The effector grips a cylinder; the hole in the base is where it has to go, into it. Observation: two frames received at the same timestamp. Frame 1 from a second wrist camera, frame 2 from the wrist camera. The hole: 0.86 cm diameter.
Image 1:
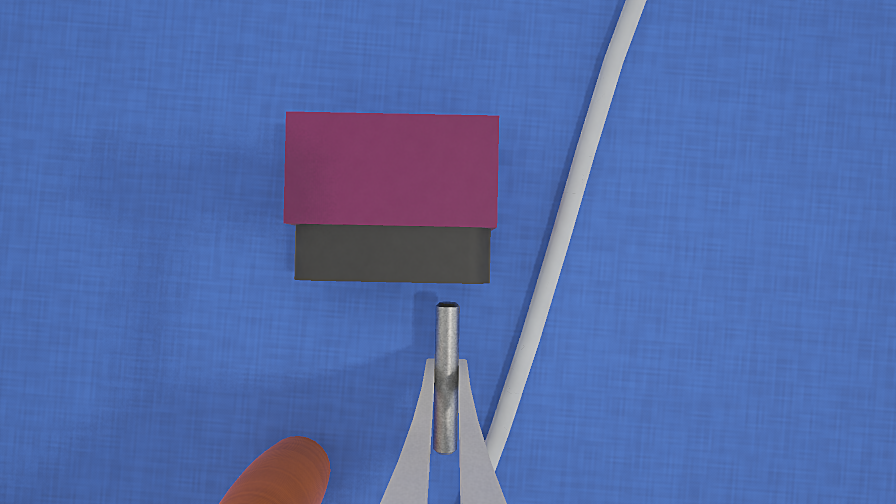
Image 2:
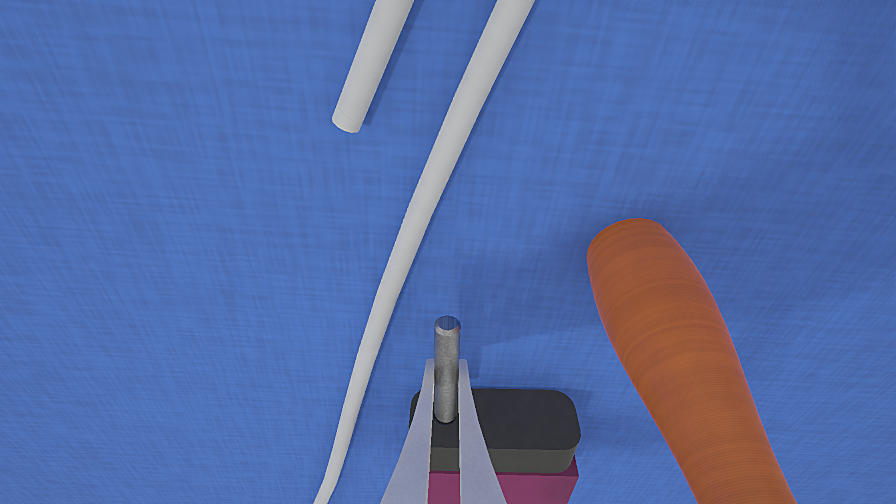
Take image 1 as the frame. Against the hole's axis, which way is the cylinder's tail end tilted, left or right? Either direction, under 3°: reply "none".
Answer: none
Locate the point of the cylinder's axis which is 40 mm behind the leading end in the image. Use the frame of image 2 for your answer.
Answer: (447, 343)
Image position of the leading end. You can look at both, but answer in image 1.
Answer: (447, 302)
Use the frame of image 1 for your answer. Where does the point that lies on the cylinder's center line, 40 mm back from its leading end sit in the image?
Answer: (445, 423)
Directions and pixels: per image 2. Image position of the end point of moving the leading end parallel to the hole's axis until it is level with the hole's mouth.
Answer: (445, 424)
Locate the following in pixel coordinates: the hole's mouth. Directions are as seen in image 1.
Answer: (448, 280)
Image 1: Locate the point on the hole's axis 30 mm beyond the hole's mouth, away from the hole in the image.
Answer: (446, 368)
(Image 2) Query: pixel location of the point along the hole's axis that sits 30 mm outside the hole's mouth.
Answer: (446, 364)
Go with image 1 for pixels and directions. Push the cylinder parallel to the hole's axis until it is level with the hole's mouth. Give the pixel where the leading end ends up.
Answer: (448, 281)
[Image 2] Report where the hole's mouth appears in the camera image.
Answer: (445, 412)
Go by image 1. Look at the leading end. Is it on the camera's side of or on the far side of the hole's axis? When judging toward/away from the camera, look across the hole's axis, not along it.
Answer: camera's side
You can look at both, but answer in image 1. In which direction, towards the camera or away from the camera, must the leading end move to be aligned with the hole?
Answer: away
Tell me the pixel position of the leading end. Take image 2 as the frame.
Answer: (445, 414)
